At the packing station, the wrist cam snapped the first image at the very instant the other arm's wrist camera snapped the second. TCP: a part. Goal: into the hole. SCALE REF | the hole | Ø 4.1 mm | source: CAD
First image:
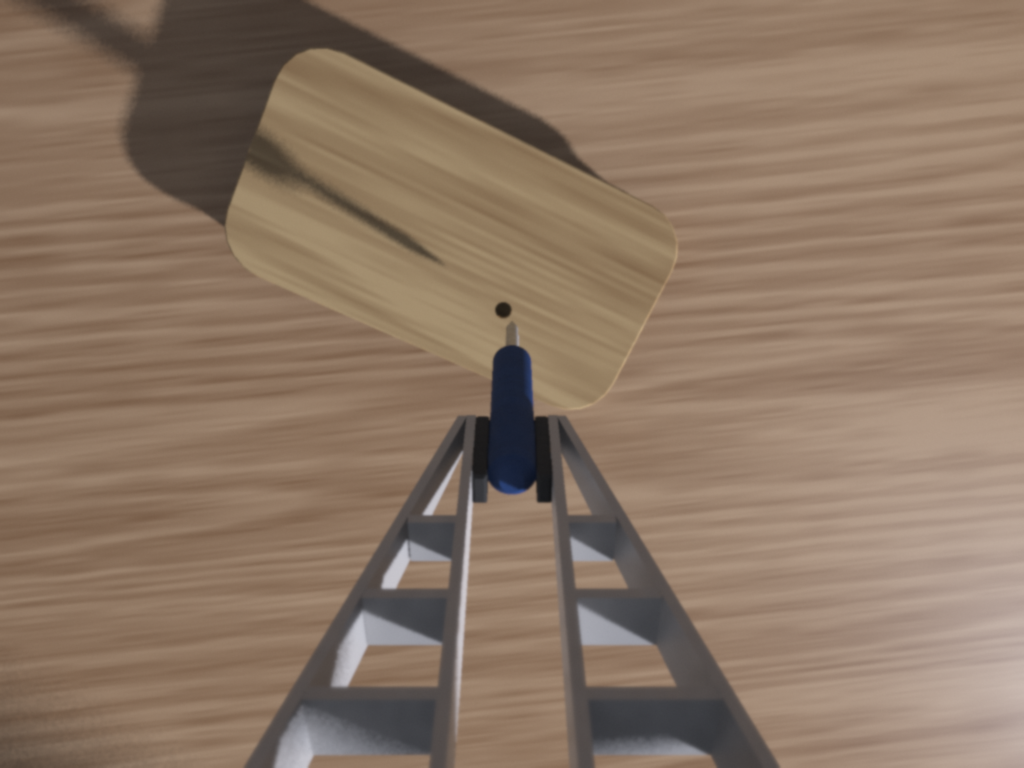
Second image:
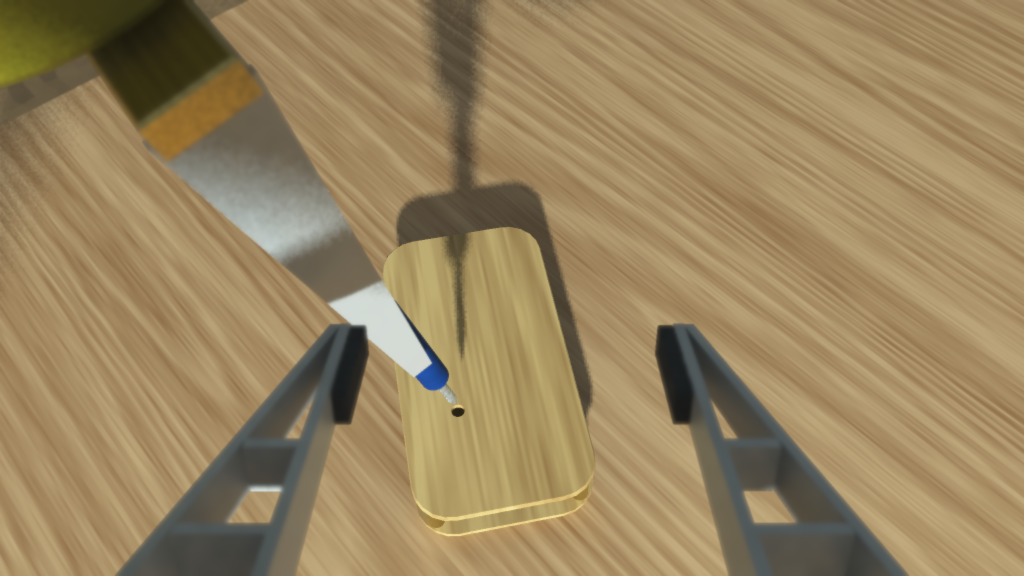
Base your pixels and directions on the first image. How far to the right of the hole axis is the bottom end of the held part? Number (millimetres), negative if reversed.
+1.7

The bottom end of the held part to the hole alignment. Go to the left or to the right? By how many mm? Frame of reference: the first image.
Left, 1.7 mm

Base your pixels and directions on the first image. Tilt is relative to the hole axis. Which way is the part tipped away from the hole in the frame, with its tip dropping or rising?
rising

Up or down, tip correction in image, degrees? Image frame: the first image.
Down 13°

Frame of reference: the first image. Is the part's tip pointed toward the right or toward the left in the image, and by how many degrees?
Toward the right, 2°

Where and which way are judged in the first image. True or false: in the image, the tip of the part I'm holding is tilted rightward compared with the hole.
True

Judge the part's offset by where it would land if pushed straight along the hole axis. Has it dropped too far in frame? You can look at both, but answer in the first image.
Yes

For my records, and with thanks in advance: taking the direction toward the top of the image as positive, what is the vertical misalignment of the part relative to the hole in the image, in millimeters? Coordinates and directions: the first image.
-1.1 mm
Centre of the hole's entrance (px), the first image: (503, 310)
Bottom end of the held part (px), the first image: (511, 321)
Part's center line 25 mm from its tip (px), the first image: (511, 373)
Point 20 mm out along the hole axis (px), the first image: (506, 326)
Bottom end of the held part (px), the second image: (456, 403)
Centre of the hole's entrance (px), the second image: (457, 410)
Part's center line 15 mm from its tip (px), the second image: (440, 384)
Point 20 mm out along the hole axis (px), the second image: (452, 378)
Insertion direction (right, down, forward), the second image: [0.02, 0.57, 0.82]
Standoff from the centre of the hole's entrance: 8.7 mm
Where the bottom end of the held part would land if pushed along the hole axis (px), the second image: (458, 416)
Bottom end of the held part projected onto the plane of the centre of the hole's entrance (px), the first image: (510, 314)

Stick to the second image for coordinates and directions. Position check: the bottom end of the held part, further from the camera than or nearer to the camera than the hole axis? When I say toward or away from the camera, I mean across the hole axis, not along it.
Nearer

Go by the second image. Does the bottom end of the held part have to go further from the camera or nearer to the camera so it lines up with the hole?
Further

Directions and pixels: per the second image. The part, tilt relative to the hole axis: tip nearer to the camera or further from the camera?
Further

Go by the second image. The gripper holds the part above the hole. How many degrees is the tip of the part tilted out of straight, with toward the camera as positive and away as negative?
-4°
